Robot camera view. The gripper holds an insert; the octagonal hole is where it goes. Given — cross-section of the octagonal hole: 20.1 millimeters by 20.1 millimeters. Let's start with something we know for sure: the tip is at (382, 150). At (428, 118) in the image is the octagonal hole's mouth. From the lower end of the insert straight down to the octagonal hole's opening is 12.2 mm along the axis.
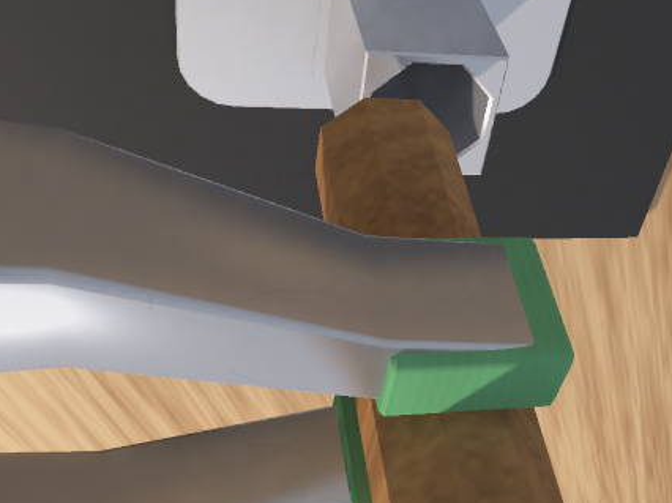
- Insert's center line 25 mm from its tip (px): (410, 270)
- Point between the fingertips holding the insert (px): (510, 393)
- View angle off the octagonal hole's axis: 36°
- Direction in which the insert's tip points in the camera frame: [-0.21, -0.77, 0.61]
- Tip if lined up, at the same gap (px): (444, 162)
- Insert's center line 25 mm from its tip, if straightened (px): (414, 258)
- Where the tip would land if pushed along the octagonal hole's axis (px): (368, 105)

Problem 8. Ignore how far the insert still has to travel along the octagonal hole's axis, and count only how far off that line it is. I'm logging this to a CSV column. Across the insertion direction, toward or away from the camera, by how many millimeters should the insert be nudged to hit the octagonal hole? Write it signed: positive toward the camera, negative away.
-6.1

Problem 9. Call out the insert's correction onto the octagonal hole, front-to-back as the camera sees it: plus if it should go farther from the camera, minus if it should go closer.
+6.1 mm

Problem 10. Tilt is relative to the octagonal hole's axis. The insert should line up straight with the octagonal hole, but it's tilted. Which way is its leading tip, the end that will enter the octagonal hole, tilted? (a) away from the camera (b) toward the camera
b

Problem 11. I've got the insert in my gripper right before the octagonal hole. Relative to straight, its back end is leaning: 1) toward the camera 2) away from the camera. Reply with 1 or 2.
2
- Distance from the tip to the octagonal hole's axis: 10.6 mm
